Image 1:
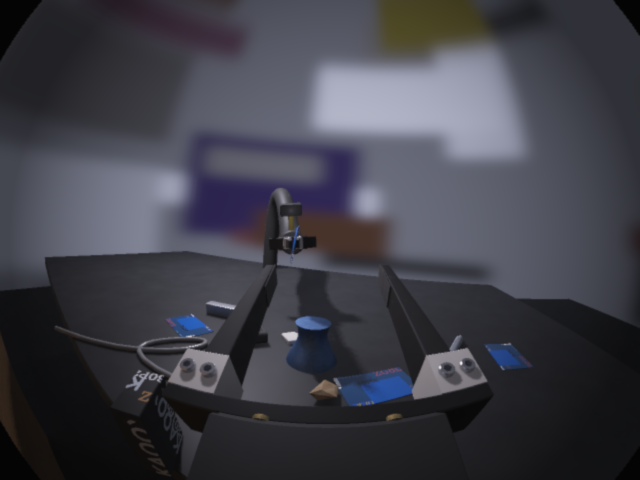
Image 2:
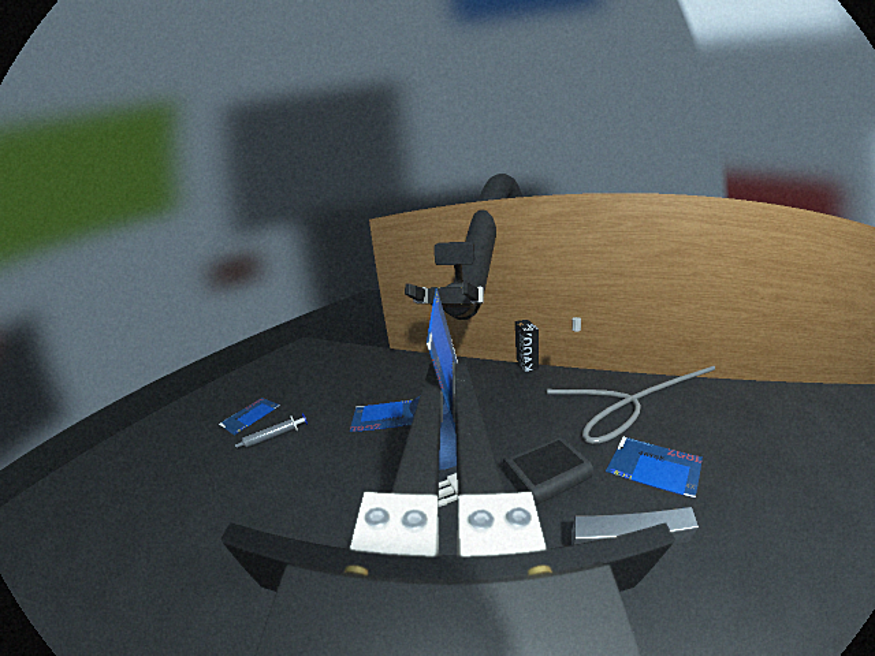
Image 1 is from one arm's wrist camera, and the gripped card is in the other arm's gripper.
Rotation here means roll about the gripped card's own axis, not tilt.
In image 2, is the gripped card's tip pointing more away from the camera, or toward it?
Away

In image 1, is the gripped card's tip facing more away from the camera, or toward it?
Toward

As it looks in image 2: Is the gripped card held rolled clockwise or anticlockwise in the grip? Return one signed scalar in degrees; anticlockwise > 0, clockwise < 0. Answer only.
15
